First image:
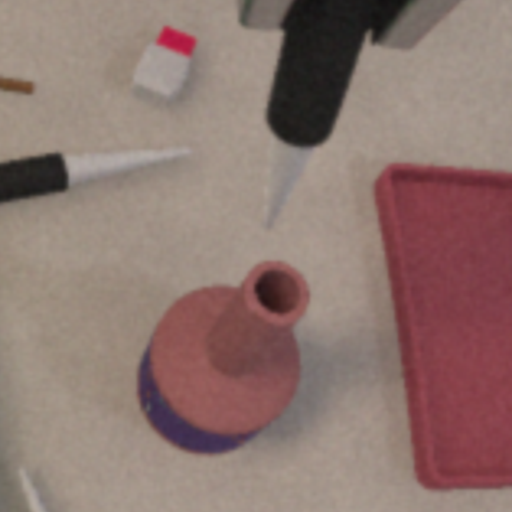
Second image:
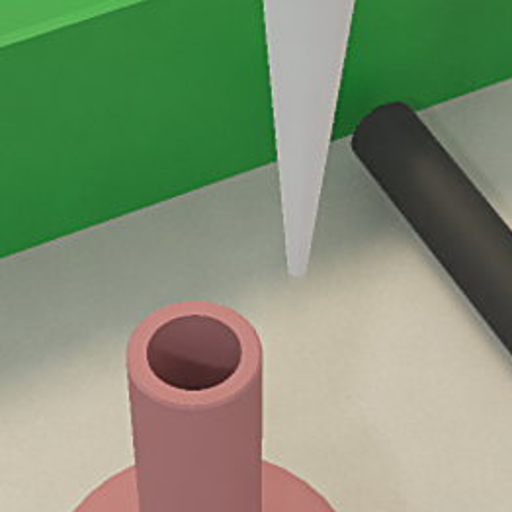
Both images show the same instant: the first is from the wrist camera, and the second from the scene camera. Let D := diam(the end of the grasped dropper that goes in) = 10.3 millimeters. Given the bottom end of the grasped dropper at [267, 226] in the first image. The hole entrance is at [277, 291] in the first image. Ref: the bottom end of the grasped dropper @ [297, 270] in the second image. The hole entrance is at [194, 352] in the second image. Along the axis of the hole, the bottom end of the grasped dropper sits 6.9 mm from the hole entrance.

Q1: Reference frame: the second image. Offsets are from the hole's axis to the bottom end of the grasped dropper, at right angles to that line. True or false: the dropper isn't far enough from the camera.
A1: False
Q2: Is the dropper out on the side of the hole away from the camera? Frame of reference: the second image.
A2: Yes
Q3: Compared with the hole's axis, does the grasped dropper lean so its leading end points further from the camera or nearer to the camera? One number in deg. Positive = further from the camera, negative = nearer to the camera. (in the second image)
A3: -7
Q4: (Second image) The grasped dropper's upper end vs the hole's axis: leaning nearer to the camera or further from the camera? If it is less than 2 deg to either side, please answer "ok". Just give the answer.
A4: Further
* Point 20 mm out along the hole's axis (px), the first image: [302, 258]
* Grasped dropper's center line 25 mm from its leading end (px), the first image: [284, 170]
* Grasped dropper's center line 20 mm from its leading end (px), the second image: [302, 136]
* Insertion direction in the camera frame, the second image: [0.04, 0.62, 0.78]
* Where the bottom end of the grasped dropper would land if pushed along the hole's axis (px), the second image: [296, 308]
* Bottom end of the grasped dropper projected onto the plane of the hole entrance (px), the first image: [259, 238]
